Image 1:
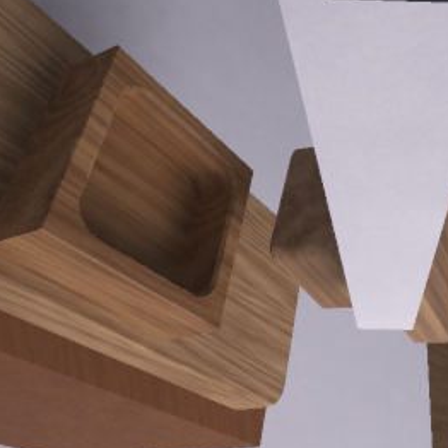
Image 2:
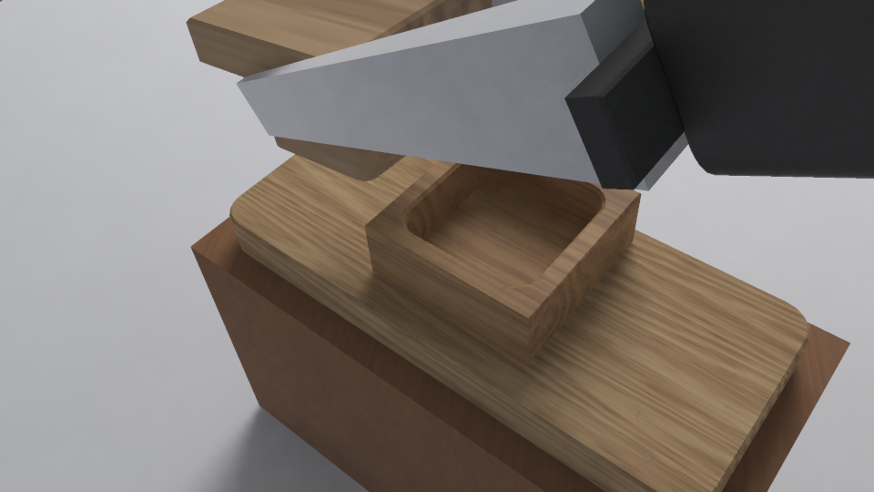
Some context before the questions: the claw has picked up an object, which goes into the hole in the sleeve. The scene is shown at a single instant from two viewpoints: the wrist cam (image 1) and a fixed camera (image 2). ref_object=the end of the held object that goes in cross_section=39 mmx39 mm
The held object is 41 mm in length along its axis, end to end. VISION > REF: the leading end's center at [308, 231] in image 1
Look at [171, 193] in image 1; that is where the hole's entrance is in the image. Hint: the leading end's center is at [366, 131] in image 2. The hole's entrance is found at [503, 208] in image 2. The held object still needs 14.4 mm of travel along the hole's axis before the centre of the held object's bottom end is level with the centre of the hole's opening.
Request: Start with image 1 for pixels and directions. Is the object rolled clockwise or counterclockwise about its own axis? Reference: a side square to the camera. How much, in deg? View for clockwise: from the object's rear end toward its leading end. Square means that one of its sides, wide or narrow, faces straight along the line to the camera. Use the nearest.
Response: Clockwise, 34 degrees
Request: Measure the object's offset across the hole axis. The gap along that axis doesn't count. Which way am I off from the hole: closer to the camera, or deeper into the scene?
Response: Deeper into the scene.
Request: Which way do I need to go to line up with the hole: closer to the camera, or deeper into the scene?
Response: Closer to the camera.
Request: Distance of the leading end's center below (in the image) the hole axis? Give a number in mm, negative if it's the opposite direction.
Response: 20.3
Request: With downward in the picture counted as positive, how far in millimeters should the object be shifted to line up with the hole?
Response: -20.3 mm
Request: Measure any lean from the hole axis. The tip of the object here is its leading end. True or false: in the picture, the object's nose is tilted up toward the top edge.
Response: True
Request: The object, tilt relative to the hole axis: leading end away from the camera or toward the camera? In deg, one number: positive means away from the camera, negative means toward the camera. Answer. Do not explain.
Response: -4
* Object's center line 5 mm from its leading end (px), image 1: [323, 229]
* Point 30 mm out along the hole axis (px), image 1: [264, 165]
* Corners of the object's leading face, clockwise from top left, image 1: [292, 148], [340, 213], [323, 309], [267, 253]
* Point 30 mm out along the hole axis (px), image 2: [503, 124]
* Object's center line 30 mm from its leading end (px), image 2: [344, 33]
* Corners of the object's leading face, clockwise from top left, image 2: [276, 145], [364, 87], [456, 117], [368, 184]
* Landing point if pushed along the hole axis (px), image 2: [372, 169]
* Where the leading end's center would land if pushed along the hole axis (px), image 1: [271, 240]
